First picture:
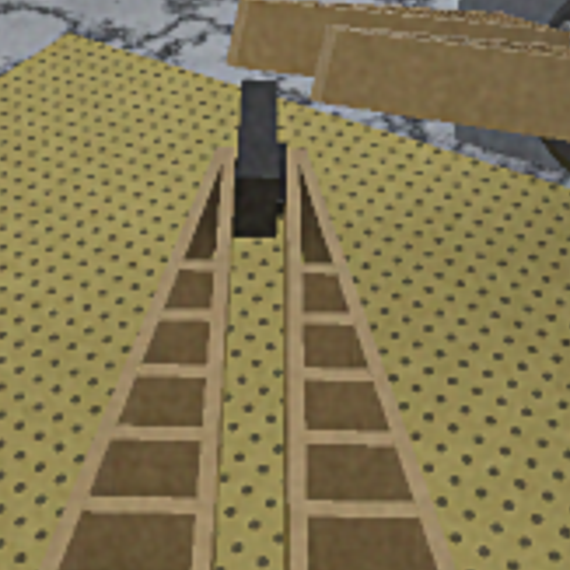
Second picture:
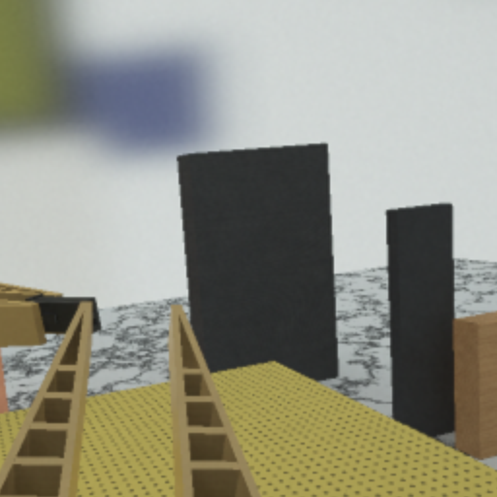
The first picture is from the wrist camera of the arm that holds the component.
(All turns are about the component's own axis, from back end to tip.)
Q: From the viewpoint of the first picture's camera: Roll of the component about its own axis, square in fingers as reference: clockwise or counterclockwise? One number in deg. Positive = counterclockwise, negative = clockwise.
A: 0
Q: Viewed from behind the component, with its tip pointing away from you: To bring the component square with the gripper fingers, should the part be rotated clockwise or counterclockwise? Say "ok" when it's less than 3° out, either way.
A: ok
